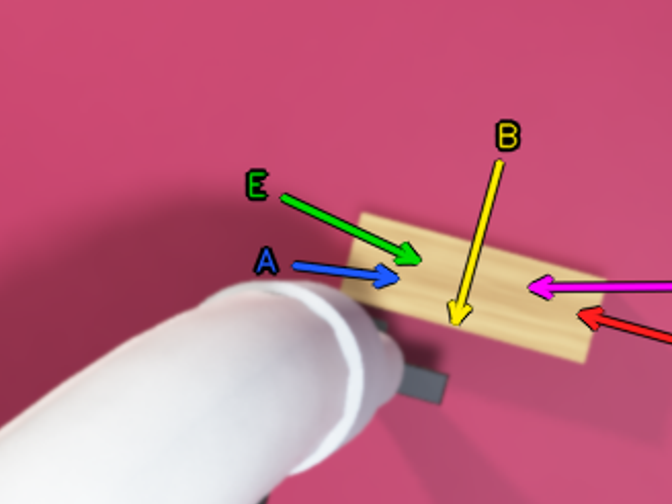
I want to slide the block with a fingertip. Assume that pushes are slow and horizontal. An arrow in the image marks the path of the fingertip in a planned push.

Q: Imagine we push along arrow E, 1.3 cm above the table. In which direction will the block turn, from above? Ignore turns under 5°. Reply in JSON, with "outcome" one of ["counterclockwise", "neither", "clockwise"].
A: {"outcome": "neither"}
